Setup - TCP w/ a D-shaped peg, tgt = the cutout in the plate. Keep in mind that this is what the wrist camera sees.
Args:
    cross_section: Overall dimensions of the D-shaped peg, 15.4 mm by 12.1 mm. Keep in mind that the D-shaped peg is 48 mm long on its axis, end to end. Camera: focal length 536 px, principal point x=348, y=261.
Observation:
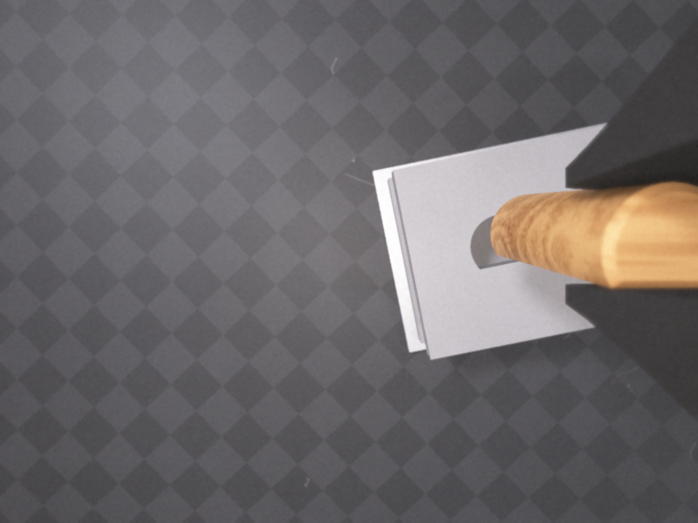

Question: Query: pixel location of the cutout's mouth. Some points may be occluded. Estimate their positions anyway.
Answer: x=502, y=246

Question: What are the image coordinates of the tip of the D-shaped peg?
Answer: x=527, y=232

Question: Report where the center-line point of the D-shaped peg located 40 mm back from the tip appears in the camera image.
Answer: x=636, y=246

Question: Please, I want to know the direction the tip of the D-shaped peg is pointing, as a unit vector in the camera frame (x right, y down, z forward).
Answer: [-0.01, -0.10, 1.00]

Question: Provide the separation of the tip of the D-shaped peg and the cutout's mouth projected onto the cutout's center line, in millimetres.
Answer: 25.6 mm

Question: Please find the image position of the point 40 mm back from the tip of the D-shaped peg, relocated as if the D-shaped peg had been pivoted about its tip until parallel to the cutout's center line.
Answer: x=628, y=231

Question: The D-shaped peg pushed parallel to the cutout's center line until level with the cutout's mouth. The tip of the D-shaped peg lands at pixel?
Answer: x=494, y=233

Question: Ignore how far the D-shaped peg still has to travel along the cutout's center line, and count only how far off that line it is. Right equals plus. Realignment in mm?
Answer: 2.0 mm

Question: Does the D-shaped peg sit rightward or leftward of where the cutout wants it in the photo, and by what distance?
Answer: Leftward, 2.0 mm

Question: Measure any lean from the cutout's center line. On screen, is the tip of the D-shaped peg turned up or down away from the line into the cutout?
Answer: up

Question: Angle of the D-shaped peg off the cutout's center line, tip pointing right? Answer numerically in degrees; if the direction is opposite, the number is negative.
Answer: -2

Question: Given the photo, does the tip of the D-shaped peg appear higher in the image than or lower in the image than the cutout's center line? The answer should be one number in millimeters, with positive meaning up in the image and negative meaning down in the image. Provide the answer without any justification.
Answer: 3.3

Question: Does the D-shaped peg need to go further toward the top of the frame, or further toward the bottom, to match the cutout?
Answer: Further toward the bottom

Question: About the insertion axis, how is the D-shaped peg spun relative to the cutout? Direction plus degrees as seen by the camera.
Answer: CW 12°

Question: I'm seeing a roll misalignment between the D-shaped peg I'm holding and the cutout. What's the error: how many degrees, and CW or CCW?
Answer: 12° CW
